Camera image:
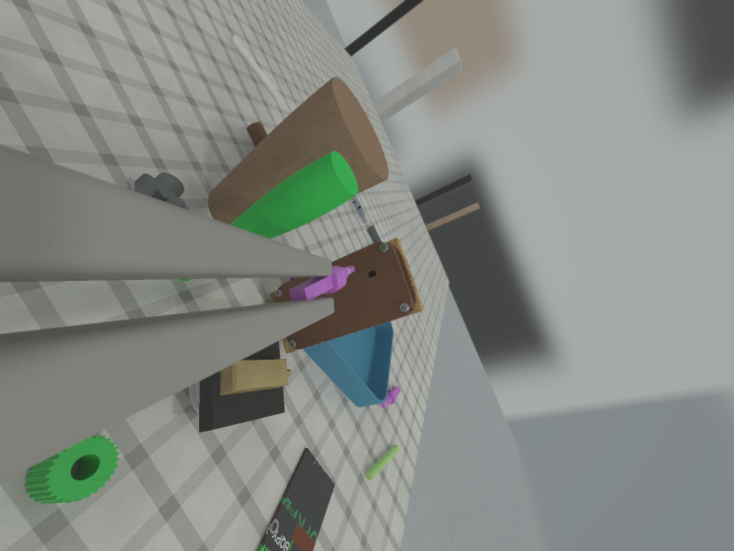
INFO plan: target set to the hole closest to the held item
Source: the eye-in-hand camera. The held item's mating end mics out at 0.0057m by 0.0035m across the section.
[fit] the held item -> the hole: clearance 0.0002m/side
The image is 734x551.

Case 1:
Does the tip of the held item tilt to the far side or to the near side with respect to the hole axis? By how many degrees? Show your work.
Tip at (350, 269)
50 mm back along its center line: (303, 292)
If it were straight, that would be at (293, 266)
The difference has a component of 8.5 px to the near side
At about 1.92 px/mm, that's 8.5 / 1.92 = 4.4 mm
Its rear end leans asin(4.4 / 50) = 5° that way, so its tip points to the far side
Answer: far side, 5°
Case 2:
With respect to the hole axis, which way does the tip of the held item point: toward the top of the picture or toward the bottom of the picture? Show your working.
Tip at (350, 269)
50 mm back along its center line: (303, 292)
If it were straight, that would be at (293, 266)
The difference has a component of 25.6 px toward the bottom of the picture
At about 2.38 px/mm, that's 25.6 / 2.38 = 10.8 mm
Its rear end leans asin(10.8 / 50) = 12° that way, so its tip points toward the top of the picture
Answer: up
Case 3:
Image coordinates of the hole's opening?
(371, 273)
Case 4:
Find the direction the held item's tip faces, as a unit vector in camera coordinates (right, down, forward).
[0.34, -0.22, 0.92]
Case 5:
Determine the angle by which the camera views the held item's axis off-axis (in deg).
26°
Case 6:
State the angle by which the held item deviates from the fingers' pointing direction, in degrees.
13°
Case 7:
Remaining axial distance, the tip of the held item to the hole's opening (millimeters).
25.6 mm
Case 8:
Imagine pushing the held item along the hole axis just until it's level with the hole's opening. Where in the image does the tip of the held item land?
(368, 269)
